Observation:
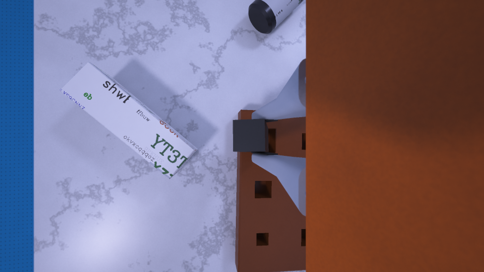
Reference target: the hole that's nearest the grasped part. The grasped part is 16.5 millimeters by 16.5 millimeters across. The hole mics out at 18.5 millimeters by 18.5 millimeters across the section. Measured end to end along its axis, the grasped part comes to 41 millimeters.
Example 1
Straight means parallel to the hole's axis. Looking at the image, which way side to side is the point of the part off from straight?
Right

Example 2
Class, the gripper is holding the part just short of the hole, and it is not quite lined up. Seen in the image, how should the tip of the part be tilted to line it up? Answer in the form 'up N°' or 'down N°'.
up 2.2°

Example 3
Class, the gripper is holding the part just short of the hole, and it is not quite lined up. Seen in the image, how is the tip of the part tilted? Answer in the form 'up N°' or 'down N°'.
down 2.2°

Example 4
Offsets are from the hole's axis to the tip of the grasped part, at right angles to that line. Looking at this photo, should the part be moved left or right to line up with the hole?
It should be moved right.

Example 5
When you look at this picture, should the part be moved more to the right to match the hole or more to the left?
right

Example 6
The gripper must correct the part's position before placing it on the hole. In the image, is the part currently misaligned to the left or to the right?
To the left
